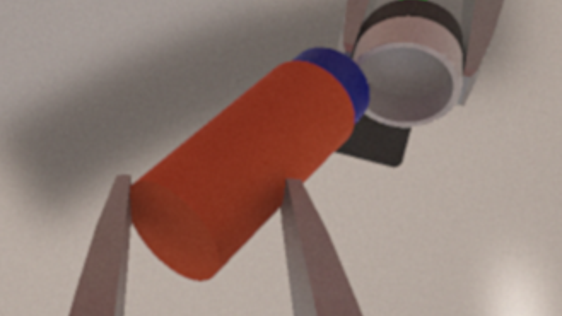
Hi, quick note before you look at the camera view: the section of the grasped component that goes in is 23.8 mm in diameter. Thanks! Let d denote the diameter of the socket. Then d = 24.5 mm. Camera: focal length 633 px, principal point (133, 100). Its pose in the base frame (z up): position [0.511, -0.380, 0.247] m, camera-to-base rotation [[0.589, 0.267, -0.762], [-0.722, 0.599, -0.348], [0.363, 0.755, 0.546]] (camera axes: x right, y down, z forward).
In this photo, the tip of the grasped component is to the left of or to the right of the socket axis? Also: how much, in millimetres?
left, 18.1 mm
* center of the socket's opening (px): (402, 86)

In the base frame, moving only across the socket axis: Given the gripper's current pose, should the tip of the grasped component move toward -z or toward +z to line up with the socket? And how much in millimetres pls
+z, 4.7 mm

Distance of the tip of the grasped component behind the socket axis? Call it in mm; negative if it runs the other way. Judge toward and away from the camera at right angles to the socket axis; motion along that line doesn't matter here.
0.8

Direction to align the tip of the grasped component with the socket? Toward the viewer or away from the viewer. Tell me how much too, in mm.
toward, 0.8 mm

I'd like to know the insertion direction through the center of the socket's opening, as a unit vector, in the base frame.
[-0.47, -0.87, 0.10]
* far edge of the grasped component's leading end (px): (325, 115)

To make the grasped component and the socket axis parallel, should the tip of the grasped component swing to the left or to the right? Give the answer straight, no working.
left
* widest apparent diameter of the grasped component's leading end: 83 px
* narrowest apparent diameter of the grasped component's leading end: 62 px

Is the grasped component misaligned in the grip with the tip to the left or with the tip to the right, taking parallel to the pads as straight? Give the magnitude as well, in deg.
right, 39 deg
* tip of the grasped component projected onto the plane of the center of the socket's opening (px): (333, 76)

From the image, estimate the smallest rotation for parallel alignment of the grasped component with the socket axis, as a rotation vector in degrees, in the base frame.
[4, -4, -19]
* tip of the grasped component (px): (330, 84)
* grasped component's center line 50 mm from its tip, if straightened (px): (293, 211)
